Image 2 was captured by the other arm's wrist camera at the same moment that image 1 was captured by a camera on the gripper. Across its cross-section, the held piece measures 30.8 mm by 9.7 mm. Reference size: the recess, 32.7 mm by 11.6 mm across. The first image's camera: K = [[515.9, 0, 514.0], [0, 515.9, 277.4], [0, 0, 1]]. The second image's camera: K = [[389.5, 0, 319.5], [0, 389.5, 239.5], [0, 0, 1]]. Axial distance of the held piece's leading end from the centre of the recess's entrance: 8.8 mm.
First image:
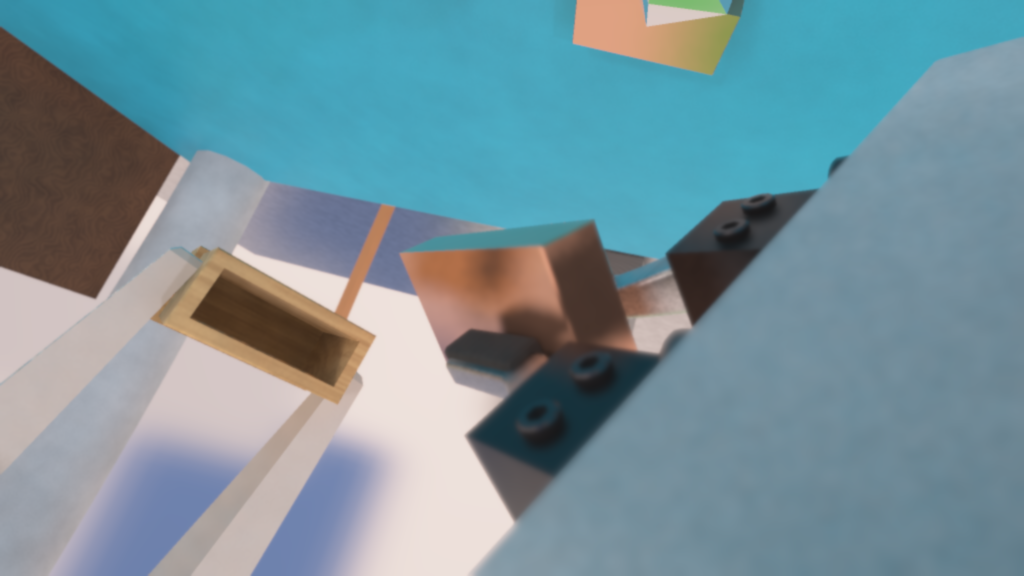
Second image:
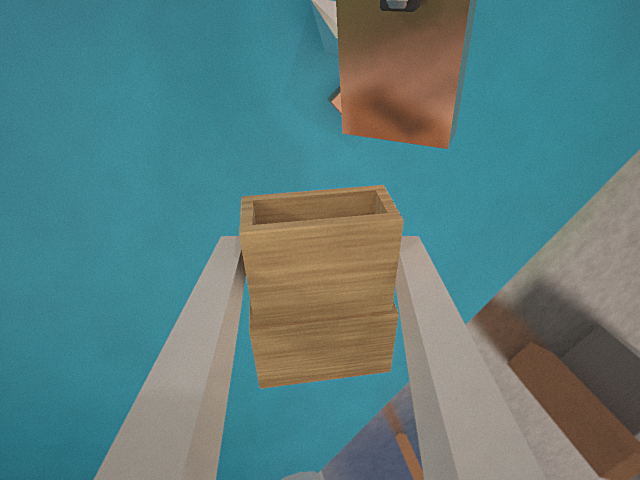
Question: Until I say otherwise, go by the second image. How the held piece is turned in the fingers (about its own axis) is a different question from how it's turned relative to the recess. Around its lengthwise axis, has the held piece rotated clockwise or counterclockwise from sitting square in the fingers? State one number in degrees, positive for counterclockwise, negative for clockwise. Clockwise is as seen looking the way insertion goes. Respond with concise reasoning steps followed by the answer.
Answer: Across its tip, its midline runs from (349, 127) to (451, 141)
Square in the fingers, that would run from (347, 129) to (453, 138)
So it's rolled about 7° clockwise
Answer: -7
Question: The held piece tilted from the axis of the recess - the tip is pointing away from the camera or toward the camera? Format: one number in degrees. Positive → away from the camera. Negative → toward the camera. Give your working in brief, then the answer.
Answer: Tip at (397, 134)
30 mm back along its center line: (403, 18)
If it were straight, that would be at (409, 15)
The difference has a component of 1.9 px toward the camera
At about 0.6 px/mm, that's 1.9 / 0.6 = 3.2 mm
Its rear end leans asin(3.2 / 30) = 6° that way, so its tip points away from the camera
Answer: +6
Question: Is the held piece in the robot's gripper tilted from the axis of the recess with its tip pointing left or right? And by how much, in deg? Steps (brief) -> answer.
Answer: Tip at (397, 134)
30 mm back along its center line: (403, 18)
If it were straight, that would be at (409, 15)
The difference has a component of 7.0 px left
At about 4.18 px/mm, that's 7.0 / 4.18 = 1.7 mm
Its rear end leans asin(1.7 / 30) = 3° that way, so its tip points right
Answer: right, 3 deg
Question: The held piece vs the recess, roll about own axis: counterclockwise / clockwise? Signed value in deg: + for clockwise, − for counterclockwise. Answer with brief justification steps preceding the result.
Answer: Across its tip, its midline runs from (349, 127) to (451, 141)
Matched to the recess, that would run from (345, 141) to (449, 126)
So it's rolled about 34° clockwise
Answer: +34
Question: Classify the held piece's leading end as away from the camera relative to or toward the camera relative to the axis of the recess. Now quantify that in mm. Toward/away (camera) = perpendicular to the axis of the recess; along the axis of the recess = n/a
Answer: away, 27.7 mm
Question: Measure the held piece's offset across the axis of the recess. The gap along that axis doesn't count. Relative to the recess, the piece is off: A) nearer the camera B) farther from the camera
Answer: B
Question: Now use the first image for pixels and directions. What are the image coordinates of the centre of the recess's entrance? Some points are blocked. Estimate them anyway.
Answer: (282, 330)
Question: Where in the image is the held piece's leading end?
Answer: (442, 304)
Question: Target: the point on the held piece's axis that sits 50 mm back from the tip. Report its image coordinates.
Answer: (559, 327)
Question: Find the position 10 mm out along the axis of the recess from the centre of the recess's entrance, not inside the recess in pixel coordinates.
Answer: (293, 334)
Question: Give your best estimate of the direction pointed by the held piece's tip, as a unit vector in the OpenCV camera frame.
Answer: [-0.49, -0.03, 0.87]
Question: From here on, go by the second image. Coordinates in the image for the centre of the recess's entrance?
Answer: (318, 206)
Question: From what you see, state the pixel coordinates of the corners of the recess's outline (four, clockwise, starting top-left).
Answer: (252, 200), (375, 190), (387, 213), (252, 225)
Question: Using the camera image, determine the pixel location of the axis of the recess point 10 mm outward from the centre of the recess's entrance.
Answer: (317, 170)
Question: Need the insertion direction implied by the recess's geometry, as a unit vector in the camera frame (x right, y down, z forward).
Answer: [0.02, 0.81, 0.59]
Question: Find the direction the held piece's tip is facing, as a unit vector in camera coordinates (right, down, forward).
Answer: [0.08, 0.74, 0.66]
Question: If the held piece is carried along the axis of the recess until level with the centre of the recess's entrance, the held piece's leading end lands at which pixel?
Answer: (394, 162)
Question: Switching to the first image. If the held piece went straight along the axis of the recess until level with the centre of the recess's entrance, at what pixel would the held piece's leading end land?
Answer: (425, 302)
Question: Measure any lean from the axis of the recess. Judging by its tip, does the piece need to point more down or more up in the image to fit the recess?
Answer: down
